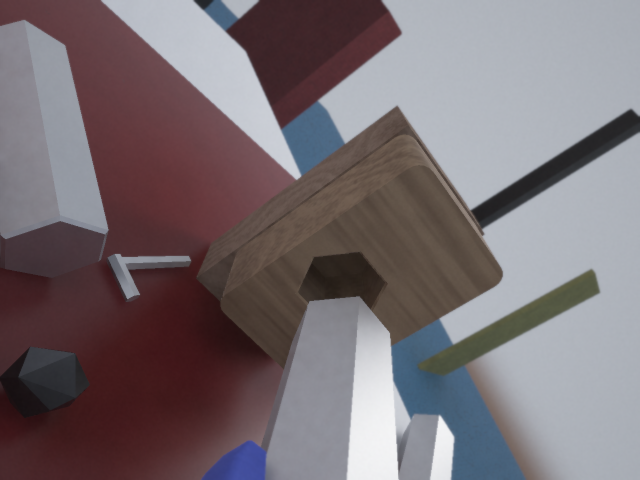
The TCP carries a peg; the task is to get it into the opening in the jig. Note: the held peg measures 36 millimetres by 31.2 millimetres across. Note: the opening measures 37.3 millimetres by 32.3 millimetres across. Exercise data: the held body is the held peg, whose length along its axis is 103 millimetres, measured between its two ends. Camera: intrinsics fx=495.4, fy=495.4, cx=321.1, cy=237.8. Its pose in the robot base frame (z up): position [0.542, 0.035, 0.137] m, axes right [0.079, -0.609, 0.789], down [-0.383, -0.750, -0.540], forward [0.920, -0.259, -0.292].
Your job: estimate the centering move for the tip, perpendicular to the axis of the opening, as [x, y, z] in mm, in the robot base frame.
[0.1, -0.6, 0.8]
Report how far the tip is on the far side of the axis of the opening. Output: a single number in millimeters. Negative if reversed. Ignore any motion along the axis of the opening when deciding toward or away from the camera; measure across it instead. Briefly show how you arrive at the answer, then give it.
Tip at (340, 335), opening at (341, 288)
Gap along the axis ≈ 31.1 mm
Pushed straight in, it lands at (338, 288)
Its miss has a component of 0.1 px to the near side
Scale that way ≈ 1.98 px/mm
Offset = 0.1 / 1.98 = 0.1 mm
So: -0.1
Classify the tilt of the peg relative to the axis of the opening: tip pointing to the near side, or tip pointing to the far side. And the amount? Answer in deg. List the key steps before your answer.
If it were straight, the peg would be seen about 39° from end-on
It's seen about 30° from end-on
Its tail end leans 39 - 30 = 9° to the near side, so its tip points to the far side
So: far side, 9°
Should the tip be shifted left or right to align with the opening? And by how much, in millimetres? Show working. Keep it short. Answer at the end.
Tip at (340, 335), opening at (341, 288)
Gap along the axis ≈ 31.1 mm
Pushed straight in, it lands at (338, 288)
Its miss has a component of 2.4 px left
Scale that way ≈ 2.37 px/mm
Offset = 2.4 / 2.37 = 1.0 mm
So: right, 1.0 mm
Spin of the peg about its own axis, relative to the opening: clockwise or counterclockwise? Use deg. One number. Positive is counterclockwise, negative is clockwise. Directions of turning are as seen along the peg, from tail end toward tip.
1
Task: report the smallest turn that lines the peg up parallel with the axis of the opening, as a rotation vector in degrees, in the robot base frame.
[0, -1, 10]
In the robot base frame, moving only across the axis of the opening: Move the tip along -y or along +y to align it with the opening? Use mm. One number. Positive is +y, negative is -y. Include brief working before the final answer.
Move right ≈ 1.0 mm, along [0.06, -0.57, 0.82]
Move to the far side ≈ 0.1 mm, along [0.09, -0.81, -0.57]
y: 1.0 × -0.57 + 0.1 × -0.81 = -0.7 mm
So: -0.7
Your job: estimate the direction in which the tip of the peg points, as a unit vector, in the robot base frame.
[1.00, -0.06, -0.02]
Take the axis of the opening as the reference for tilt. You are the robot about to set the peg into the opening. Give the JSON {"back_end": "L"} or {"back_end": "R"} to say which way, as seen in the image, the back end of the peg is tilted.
{"back_end": "L"}
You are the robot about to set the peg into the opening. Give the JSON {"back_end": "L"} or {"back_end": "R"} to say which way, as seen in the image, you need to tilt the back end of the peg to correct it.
{"back_end": "R"}
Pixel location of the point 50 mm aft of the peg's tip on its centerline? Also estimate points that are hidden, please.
(328, 429)
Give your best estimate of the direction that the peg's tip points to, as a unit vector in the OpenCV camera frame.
[0.10, -0.33, 0.94]
